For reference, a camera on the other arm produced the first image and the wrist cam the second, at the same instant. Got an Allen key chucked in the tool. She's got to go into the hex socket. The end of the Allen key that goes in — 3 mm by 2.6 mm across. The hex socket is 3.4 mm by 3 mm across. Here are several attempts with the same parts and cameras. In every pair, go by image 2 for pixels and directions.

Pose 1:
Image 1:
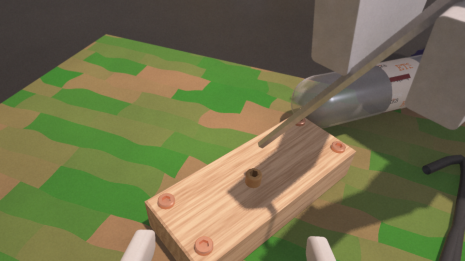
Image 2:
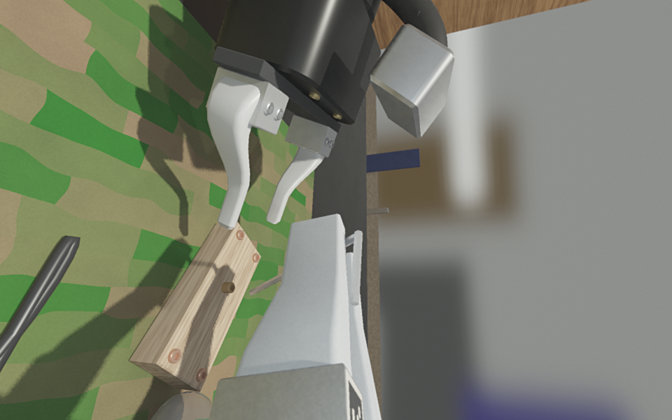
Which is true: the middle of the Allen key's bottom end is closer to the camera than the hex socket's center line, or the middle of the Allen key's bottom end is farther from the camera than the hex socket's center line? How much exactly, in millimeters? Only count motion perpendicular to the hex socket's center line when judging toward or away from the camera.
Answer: Closer, 1 mm
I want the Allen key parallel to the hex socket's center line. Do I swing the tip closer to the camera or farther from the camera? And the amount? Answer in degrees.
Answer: Closer, 26°
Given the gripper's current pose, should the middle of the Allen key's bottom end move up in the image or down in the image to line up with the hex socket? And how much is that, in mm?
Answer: Up, 2 mm
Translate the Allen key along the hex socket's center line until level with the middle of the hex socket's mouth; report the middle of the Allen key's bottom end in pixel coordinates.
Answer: [230, 292]

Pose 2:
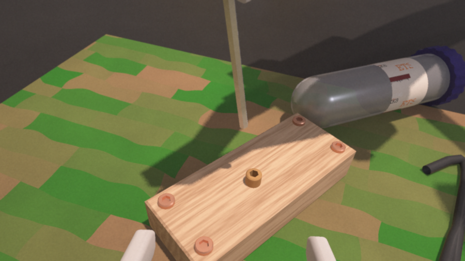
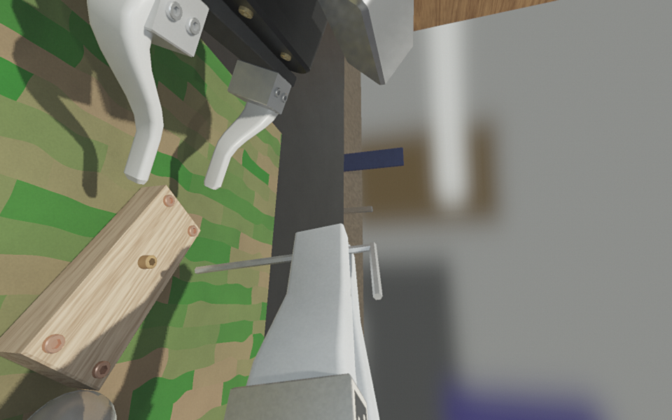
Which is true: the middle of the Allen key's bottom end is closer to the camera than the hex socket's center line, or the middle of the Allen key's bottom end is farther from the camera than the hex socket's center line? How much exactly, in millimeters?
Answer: Farther, 6 mm
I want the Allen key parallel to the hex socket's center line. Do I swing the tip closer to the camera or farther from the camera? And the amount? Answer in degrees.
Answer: Farther, 8°
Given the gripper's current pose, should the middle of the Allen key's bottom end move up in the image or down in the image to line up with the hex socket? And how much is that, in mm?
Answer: Up, 4 mm
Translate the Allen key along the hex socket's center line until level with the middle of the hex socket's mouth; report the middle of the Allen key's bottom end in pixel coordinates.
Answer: [162, 271]

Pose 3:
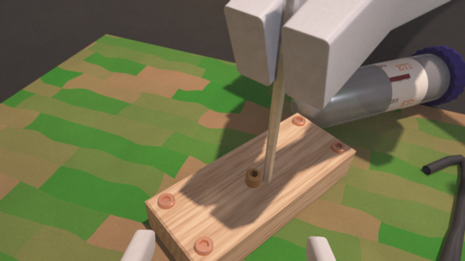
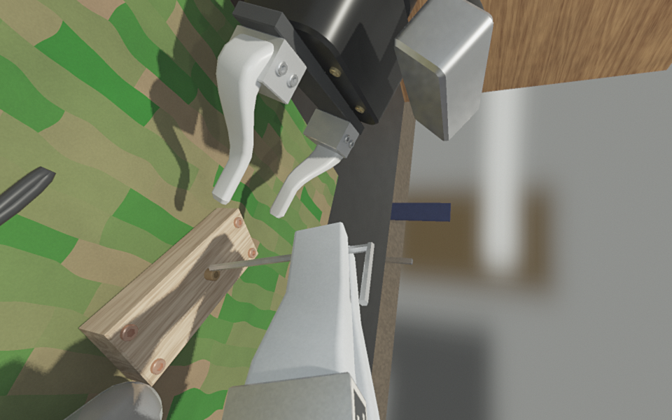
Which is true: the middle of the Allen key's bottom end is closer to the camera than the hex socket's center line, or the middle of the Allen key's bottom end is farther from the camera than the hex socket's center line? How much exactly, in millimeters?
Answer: Closer, 5 mm
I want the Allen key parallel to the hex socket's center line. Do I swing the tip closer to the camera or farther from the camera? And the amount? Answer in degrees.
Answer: Farther, 2°
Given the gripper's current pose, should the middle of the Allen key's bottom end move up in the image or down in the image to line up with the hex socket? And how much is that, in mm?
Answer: Down, 3 mm
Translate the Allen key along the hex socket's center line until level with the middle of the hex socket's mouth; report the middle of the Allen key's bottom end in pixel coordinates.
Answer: [210, 268]

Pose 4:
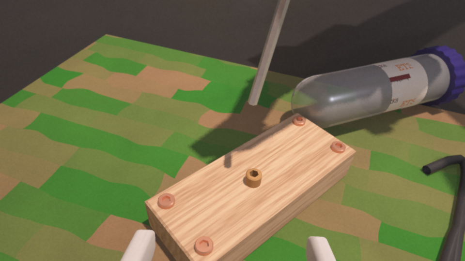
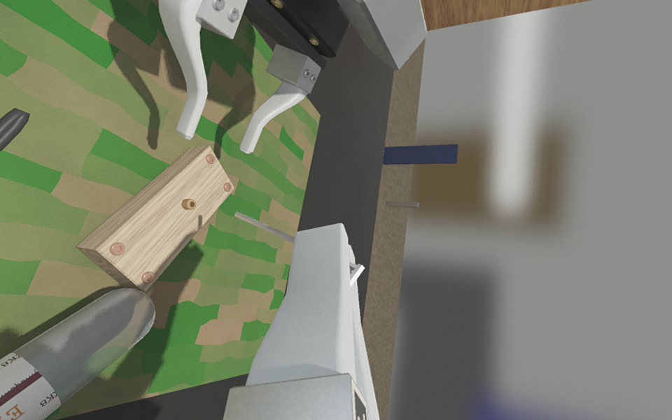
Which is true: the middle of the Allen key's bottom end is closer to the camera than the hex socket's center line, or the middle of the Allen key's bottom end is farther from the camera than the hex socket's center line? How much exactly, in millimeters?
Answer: Farther, 3 mm
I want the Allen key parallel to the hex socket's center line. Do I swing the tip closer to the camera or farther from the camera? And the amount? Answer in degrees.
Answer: Closer, 11°
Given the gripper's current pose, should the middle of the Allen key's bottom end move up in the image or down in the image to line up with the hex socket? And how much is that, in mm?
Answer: Up, 4 mm
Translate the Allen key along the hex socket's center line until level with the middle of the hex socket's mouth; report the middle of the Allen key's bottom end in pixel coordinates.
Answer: [196, 211]

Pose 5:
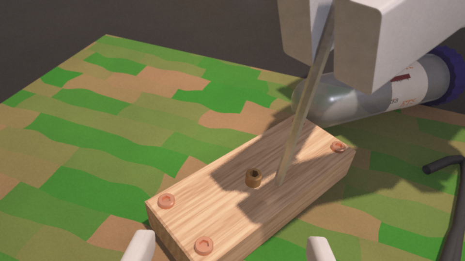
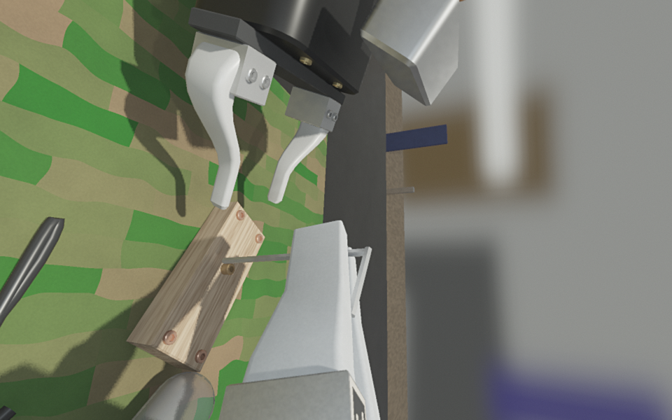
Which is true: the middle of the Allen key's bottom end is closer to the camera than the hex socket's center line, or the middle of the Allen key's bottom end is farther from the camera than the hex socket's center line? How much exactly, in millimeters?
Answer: Closer, 9 mm
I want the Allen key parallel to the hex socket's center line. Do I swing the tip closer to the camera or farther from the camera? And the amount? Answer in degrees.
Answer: Closer, 4°
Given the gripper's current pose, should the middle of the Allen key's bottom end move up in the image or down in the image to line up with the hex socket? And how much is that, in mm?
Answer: Down, 4 mm
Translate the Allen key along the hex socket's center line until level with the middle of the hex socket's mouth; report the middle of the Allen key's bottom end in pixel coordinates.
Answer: [219, 260]
